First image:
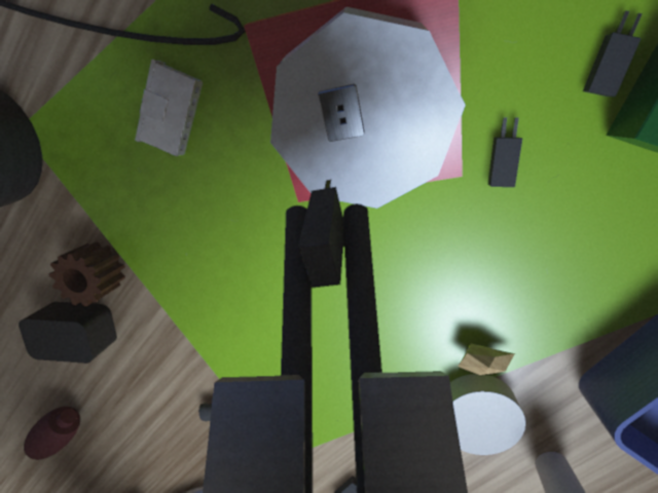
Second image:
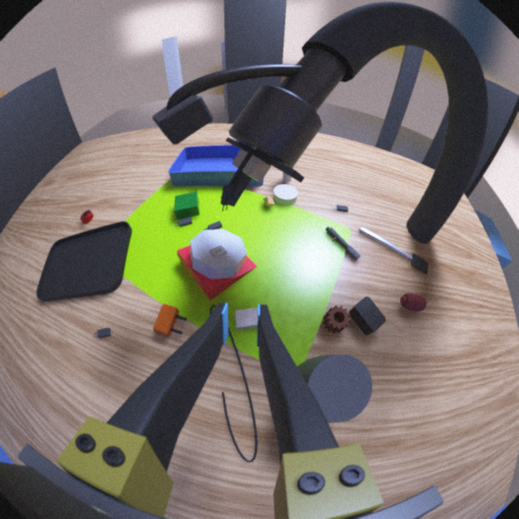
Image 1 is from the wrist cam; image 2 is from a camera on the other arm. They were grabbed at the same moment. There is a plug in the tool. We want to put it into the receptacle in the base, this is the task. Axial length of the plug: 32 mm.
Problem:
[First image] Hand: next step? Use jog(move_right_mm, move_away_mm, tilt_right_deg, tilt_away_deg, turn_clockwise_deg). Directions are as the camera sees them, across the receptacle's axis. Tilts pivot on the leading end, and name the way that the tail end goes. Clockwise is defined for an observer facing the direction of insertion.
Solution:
jog(-0.3, 0.1, 0, 0, 0)
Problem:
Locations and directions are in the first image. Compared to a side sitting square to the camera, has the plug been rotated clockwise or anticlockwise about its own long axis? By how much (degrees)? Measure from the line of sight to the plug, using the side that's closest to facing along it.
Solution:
20° anticlockwise
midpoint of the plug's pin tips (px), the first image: (331, 190)
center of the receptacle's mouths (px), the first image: (341, 114)
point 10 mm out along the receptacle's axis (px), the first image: (340, 123)
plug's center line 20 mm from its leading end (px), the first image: (324, 233)
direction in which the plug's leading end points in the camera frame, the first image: [0.08, -0.60, 0.80]
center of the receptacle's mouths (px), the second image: (218, 250)
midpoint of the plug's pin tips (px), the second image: (224, 210)
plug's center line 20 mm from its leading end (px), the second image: (227, 195)
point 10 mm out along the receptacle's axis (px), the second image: (219, 245)
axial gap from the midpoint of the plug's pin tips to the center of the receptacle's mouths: 63.1 mm
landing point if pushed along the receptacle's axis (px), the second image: (218, 250)
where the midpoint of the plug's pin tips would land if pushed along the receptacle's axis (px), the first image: (342, 114)
